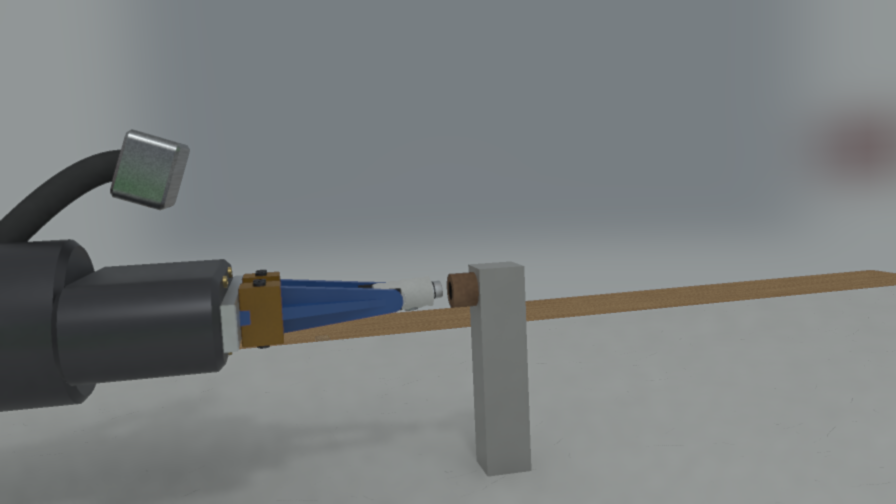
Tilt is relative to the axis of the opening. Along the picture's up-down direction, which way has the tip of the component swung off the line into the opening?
Upward

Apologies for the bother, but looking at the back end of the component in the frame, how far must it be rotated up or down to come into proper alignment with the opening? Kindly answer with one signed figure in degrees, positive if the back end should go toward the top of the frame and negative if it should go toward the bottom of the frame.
+4°

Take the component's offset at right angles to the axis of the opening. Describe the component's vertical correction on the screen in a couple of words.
Move it down

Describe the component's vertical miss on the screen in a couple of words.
Too far up

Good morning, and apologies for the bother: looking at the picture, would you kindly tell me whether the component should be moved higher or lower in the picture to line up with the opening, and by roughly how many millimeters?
Lower, by 1 mm
